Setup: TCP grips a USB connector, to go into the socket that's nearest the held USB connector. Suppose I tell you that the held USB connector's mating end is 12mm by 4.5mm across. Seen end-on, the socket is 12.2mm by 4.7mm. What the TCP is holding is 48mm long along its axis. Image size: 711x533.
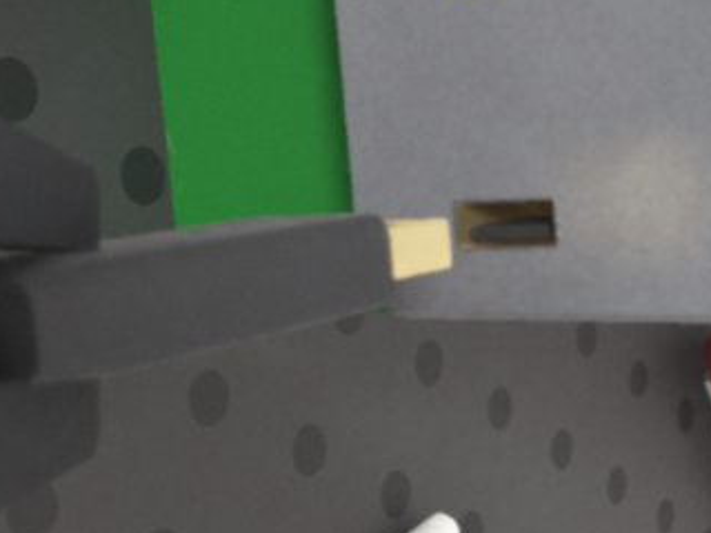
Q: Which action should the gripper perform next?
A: It's lined up and straight, so guide it straight in.
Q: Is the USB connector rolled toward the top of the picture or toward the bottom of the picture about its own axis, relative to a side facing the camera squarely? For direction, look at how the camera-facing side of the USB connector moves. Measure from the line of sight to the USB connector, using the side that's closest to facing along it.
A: down
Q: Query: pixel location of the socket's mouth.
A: (504, 224)
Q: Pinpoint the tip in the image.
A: (399, 243)
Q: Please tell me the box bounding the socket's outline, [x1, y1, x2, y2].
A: [455, 199, 556, 247]
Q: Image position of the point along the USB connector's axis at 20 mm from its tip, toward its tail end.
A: (253, 273)
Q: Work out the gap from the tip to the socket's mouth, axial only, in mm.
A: 17.9
